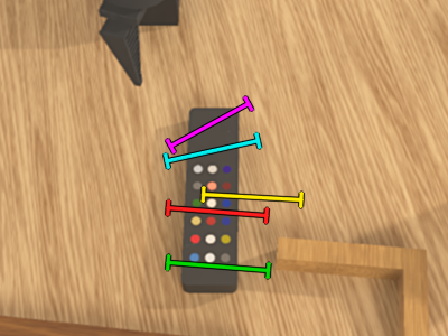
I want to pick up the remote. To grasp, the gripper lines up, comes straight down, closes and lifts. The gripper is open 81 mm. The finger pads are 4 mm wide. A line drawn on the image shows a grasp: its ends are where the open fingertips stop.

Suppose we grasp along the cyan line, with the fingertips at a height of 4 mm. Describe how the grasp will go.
It's held firmly, and lifts cleanly.
